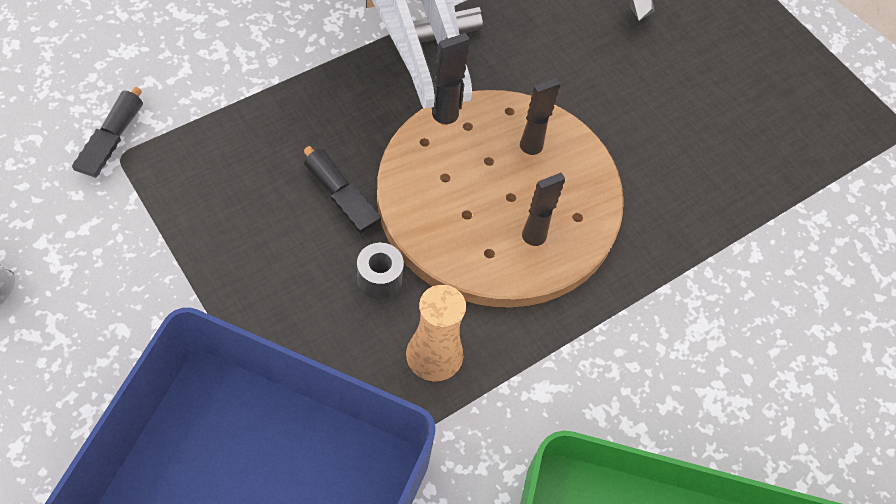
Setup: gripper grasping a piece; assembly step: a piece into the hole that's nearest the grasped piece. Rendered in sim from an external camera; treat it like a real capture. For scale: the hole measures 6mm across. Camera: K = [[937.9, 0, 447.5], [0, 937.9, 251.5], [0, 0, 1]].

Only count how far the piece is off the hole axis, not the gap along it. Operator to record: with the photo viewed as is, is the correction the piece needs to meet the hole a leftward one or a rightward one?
Rightward
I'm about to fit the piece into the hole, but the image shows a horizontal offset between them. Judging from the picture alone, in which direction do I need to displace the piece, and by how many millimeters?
Right, 4.4 mm.
